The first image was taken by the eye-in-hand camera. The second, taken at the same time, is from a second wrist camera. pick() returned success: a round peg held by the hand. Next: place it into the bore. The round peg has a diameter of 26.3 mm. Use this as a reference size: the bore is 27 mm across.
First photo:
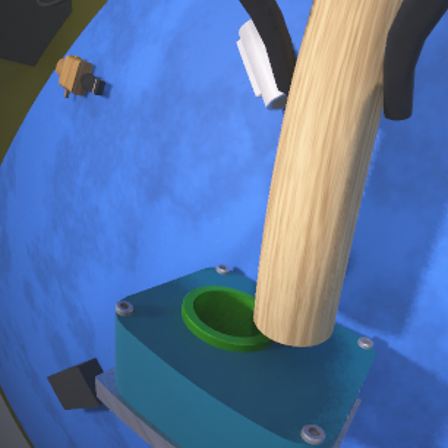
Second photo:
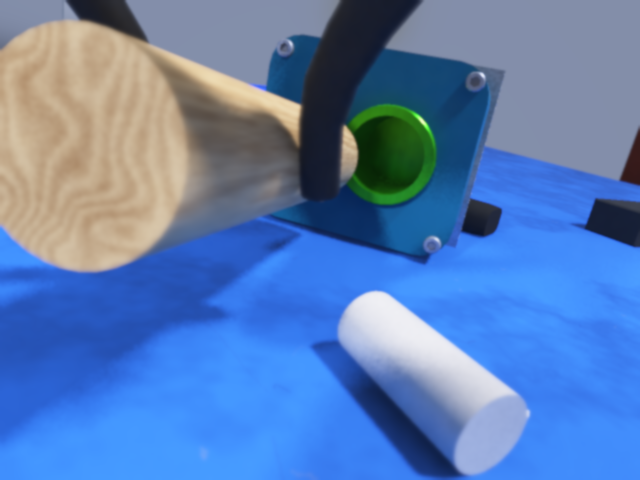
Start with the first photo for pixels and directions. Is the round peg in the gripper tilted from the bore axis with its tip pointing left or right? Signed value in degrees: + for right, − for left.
7
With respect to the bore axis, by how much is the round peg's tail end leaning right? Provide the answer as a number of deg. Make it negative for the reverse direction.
-7
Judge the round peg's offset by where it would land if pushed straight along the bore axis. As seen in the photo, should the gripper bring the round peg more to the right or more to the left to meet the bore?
It should bring it more to the left.
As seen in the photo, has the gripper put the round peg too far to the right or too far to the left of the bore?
It has put it too far to the right.
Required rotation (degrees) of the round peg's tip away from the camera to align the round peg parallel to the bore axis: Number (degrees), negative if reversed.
-3
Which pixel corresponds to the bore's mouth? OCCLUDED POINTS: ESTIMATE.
(231, 312)
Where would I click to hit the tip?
(293, 321)
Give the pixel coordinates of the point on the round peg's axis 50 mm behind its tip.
(319, 174)
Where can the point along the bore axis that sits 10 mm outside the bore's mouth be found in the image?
(237, 288)
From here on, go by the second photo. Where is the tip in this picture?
(319, 155)
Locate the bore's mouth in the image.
(384, 156)
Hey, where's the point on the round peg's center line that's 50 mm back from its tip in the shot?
(275, 154)
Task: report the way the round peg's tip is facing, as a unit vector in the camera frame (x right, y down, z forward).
[0.21, -0.16, 0.96]
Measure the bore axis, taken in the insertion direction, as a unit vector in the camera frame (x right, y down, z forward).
[0.33, -0.23, 0.92]
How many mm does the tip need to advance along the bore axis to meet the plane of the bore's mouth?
6.9 mm
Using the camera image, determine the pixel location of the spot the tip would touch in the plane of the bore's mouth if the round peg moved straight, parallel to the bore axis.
(325, 154)
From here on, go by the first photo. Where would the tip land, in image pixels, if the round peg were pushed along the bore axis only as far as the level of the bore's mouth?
(288, 337)
